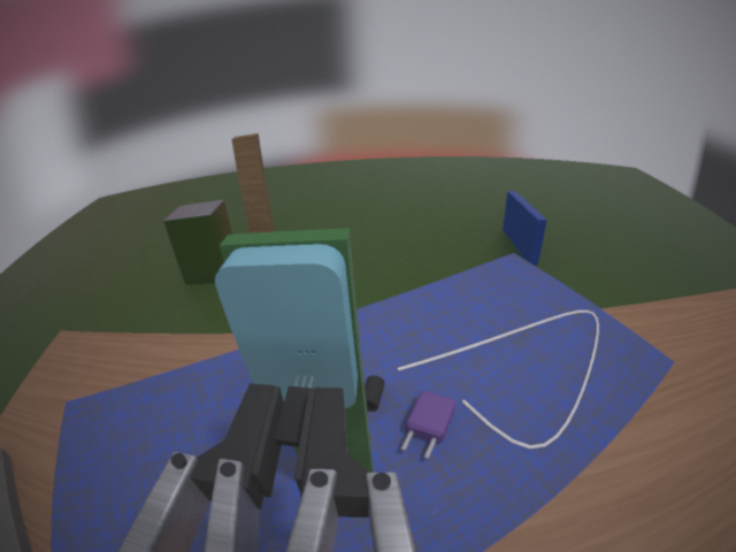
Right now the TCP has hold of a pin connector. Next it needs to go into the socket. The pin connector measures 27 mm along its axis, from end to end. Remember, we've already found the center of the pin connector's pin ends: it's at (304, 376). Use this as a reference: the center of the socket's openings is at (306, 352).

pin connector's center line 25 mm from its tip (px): (289, 439)
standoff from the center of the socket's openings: 8.3 mm
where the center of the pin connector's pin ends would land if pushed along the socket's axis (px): (308, 359)
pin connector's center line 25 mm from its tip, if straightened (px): (291, 437)
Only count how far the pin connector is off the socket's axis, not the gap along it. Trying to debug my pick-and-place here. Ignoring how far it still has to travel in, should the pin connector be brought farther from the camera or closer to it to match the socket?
Closer
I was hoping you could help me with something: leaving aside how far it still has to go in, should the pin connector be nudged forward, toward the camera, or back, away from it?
forward
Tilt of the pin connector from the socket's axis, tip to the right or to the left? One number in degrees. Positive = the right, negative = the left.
1
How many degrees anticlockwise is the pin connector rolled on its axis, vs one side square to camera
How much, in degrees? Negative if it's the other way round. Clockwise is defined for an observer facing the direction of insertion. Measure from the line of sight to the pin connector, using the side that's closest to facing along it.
16
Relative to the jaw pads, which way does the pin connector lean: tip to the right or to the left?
right
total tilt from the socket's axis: 4°
